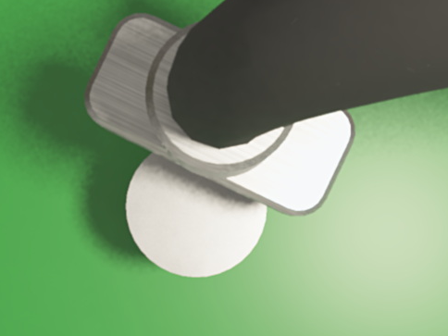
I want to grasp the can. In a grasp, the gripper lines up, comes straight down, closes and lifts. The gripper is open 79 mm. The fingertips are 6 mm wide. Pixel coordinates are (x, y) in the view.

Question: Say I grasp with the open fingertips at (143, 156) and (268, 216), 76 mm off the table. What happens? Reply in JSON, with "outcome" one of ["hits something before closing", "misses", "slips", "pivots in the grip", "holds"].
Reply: {"outcome": "holds"}
